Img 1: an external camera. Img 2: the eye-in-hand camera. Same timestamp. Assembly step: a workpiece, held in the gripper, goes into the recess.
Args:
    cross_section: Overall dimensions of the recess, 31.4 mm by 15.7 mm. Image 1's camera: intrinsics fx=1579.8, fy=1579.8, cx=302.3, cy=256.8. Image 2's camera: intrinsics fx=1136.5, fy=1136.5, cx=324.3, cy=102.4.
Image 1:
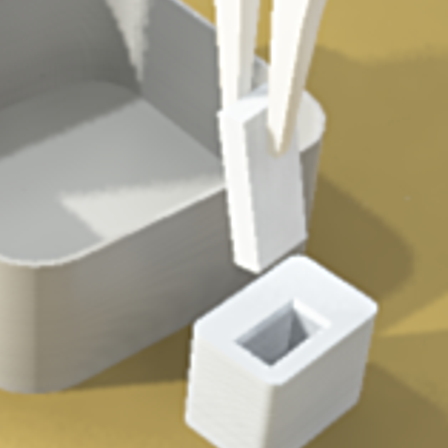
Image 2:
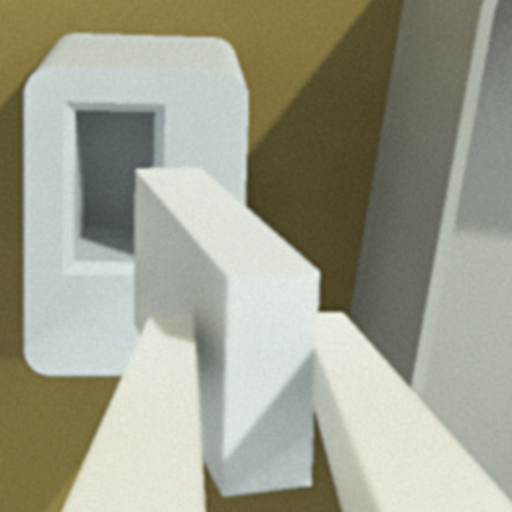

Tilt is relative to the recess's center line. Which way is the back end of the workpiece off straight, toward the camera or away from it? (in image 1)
Away from the camera, by 4°.
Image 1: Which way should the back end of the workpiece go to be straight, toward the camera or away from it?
Toward the camera, by 4°.
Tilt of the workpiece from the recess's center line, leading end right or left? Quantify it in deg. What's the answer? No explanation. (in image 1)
11° right
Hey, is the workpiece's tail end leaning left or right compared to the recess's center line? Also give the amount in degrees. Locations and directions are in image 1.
11° left
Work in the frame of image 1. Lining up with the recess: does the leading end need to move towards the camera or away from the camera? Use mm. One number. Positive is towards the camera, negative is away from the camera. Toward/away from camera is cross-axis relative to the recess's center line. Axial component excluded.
6
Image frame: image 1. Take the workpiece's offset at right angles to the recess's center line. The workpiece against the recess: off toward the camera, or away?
away
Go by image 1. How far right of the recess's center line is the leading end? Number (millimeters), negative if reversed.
-9
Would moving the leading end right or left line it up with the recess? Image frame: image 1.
right
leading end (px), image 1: x=271, y=250
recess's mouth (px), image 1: x=283, y=332
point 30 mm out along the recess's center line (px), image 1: x=292, y=274
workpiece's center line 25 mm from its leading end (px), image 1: x=265, y=193
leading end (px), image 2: x=166, y=245
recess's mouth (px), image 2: x=113, y=190
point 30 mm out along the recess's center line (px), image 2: x=104, y=235
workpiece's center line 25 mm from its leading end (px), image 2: x=198, y=288
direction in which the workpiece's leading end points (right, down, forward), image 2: [-0.32, -0.14, 0.94]
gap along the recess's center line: 34 mm
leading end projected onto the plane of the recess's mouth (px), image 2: x=168, y=191
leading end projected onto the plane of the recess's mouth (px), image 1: x=262, y=317
